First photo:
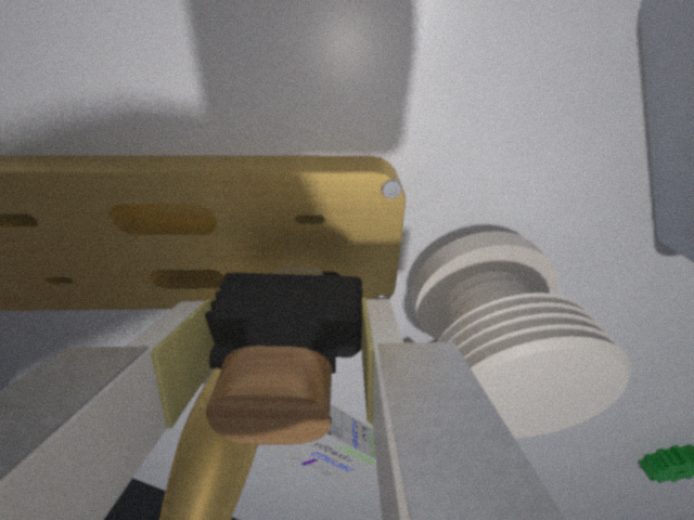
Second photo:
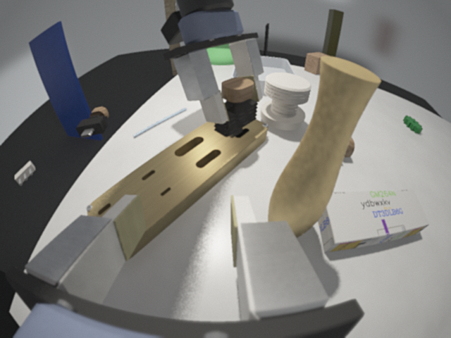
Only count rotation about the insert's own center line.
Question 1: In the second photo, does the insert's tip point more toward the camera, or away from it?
Away
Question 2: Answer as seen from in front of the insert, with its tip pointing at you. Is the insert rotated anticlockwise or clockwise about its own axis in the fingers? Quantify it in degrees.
3 deg anticlockwise
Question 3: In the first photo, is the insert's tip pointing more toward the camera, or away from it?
Away
